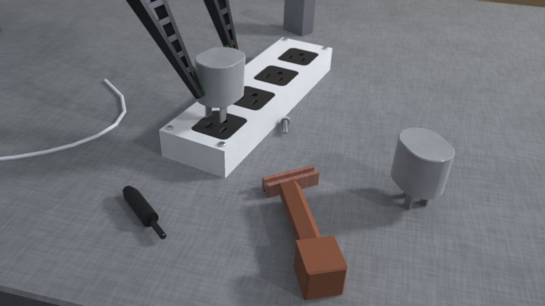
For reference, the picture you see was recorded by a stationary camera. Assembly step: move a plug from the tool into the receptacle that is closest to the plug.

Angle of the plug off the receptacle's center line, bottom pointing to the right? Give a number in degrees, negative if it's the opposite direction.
-2
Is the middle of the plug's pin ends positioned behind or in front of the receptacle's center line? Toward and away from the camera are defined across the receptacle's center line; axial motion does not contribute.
behind
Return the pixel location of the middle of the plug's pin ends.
(219, 116)
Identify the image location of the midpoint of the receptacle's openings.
(219, 124)
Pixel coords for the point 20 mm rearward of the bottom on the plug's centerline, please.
(219, 92)
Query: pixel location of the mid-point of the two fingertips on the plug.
(220, 83)
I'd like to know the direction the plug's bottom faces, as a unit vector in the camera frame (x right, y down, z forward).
[-0.07, 0.83, 0.55]
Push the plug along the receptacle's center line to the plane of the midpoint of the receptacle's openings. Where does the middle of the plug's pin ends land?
(219, 120)
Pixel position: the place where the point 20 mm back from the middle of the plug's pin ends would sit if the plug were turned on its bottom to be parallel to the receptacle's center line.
(218, 92)
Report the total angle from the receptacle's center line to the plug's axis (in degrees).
3
